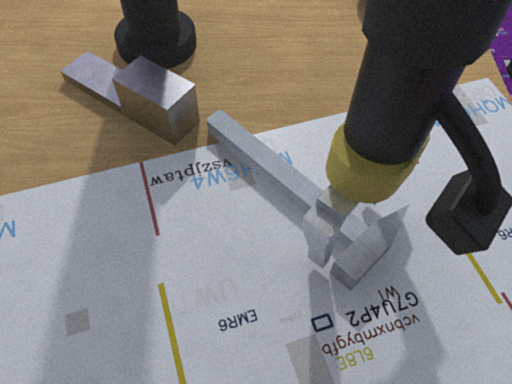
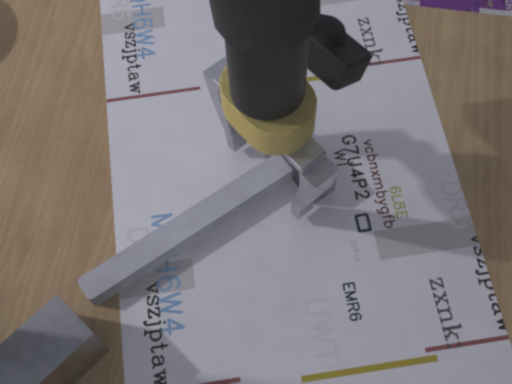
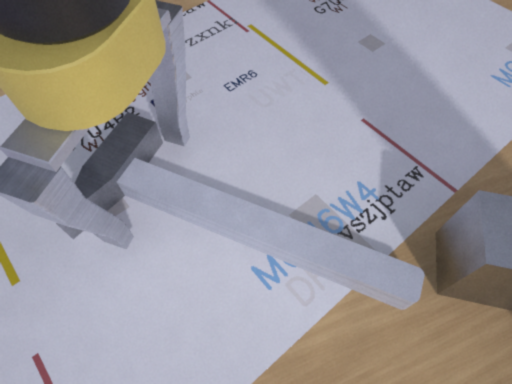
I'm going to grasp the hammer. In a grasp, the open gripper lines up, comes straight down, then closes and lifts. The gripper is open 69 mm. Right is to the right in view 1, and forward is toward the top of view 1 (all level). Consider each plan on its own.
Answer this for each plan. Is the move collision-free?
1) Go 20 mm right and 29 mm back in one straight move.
No.
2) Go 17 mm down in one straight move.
No.
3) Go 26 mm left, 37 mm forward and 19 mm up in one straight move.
Yes.
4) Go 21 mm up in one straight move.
Yes.
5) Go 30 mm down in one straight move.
No.
